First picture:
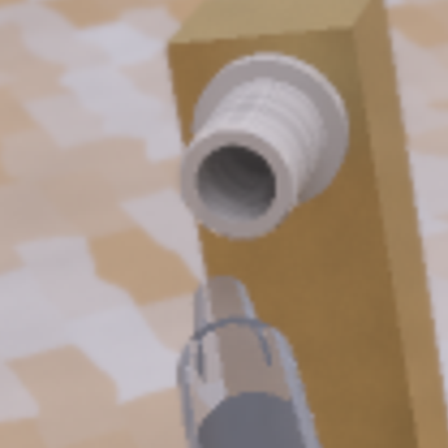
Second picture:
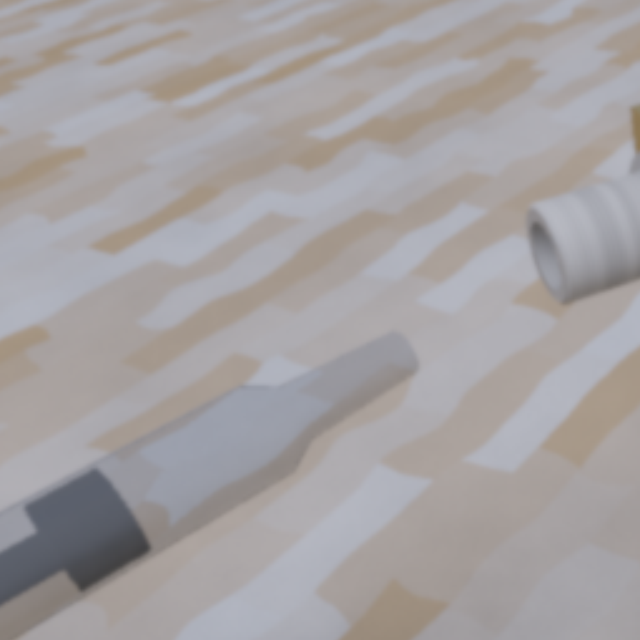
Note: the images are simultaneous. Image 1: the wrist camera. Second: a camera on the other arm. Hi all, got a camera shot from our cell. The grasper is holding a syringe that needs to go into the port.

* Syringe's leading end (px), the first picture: [220, 301]
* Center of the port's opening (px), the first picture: [236, 184]
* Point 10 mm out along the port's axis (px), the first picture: [210, 223]
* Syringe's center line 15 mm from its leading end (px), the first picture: [235, 369]
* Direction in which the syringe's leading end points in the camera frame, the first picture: [-0.07, -0.22, 0.97]
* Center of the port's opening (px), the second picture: [545, 255]
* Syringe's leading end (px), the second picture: [404, 351]
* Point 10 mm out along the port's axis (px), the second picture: [456, 284]
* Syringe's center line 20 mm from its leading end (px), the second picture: [224, 453]
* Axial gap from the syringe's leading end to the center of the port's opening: 17.2 mm
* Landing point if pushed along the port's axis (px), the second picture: [558, 299]
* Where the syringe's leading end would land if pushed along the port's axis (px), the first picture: [264, 228]
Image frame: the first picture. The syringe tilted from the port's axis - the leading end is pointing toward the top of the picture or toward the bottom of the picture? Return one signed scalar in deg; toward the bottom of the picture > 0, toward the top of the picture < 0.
3
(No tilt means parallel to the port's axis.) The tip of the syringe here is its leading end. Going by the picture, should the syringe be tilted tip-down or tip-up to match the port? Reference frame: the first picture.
tip-up
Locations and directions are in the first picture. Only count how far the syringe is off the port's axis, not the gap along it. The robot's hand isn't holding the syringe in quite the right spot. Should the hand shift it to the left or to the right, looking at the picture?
It should shift it to the left.
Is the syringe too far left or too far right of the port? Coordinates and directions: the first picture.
right
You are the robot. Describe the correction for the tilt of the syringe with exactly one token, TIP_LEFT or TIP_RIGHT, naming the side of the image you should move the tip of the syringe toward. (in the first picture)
TIP_RIGHT
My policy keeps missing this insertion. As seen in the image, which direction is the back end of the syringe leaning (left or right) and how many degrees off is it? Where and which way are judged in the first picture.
Right, 18 degrees
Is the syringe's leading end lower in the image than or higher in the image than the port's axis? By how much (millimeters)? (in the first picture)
Lower, 4.1 mm
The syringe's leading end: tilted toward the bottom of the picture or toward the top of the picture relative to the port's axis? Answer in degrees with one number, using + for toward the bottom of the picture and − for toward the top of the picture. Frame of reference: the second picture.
-10
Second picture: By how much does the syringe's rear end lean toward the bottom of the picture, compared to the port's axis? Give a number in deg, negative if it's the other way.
10
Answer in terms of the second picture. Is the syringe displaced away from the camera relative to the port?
Yes
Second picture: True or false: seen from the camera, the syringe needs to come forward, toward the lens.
True
